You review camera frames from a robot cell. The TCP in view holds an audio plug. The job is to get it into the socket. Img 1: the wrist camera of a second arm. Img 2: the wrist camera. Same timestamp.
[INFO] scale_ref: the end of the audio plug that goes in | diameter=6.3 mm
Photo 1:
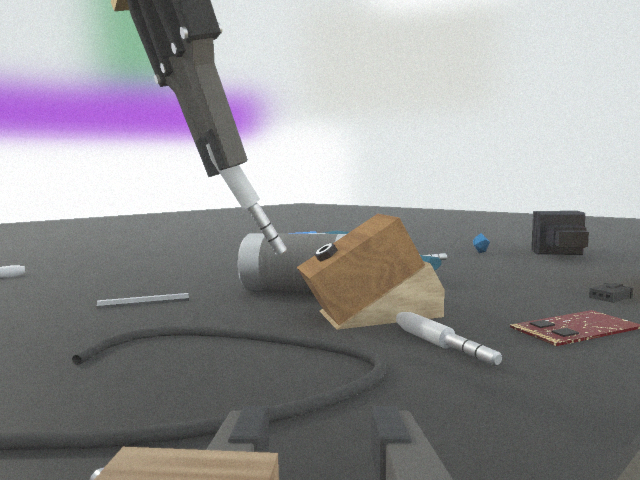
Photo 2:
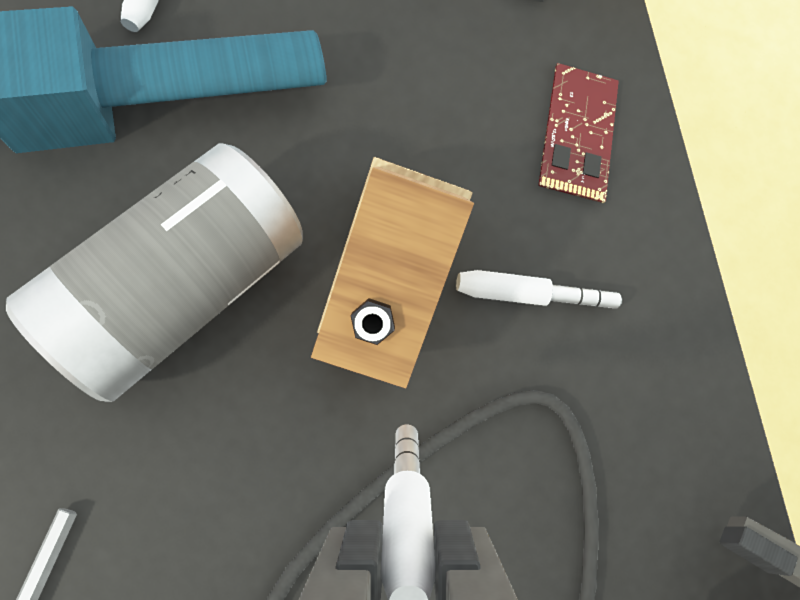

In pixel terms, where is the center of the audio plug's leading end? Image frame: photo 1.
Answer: [282, 253]
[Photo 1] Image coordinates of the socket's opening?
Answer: [323, 248]
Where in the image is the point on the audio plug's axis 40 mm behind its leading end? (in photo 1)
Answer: [240, 187]
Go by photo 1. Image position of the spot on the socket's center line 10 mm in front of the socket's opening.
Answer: [315, 234]
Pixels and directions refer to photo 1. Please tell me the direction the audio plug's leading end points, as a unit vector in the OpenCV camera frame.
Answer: [0.50, 0.83, 0.26]
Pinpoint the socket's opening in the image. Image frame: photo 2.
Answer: [372, 323]
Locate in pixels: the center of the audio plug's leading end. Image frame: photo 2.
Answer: [406, 433]
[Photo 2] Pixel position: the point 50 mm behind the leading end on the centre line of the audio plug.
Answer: [408, 545]
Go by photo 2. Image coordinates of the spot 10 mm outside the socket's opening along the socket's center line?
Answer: [370, 333]
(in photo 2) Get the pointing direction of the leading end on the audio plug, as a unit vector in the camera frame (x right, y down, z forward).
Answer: [-0.01, -0.23, 0.97]
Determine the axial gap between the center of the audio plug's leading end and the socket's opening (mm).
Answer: 15.9 mm
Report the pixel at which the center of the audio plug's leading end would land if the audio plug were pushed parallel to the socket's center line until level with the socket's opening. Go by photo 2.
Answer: [406, 410]
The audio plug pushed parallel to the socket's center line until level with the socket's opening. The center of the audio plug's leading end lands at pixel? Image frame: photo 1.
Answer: [298, 277]
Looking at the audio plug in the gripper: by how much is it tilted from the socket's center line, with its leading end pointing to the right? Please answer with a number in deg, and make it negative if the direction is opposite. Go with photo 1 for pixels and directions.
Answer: 0
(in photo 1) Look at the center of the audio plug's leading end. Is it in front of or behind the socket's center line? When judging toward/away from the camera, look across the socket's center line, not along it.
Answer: in front
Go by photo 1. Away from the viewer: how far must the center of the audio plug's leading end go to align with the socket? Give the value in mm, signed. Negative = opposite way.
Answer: 21.4
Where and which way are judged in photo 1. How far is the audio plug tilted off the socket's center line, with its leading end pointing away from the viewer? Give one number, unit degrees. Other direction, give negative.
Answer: 0
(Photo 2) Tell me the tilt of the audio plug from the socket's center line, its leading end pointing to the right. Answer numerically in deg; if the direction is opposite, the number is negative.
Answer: 0
